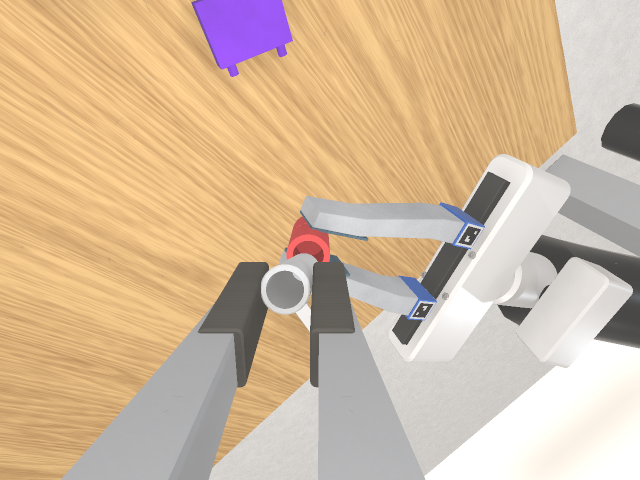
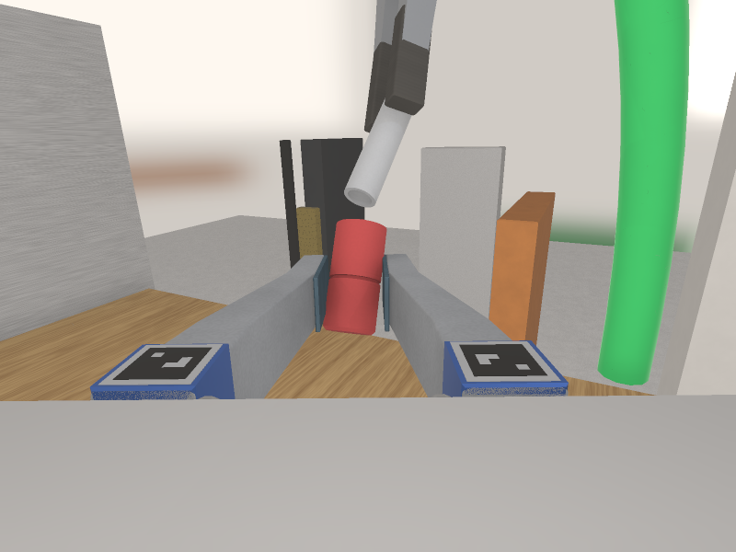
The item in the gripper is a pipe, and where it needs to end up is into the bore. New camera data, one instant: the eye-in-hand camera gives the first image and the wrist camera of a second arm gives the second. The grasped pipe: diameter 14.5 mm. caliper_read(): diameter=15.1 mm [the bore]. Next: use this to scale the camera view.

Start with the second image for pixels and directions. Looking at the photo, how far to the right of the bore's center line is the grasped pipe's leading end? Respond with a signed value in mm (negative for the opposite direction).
-2.4

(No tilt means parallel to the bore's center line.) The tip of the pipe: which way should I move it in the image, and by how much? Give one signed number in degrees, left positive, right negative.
-14°

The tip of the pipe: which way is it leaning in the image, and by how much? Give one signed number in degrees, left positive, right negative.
14°

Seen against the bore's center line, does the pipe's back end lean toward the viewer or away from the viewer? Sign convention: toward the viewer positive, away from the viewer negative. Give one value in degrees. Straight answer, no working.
-8

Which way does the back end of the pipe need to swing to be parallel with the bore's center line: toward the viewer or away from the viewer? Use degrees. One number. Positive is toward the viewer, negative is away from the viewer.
8
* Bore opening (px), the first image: (308, 255)
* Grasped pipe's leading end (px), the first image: (303, 269)
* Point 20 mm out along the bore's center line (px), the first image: (306, 270)
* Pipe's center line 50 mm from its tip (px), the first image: (290, 284)
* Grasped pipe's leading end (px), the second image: (359, 197)
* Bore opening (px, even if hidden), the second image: (361, 227)
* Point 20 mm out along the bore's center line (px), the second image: (367, 182)
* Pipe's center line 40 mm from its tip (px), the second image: (390, 124)
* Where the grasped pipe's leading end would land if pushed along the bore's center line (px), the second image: (356, 227)
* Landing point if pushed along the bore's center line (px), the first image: (304, 259)
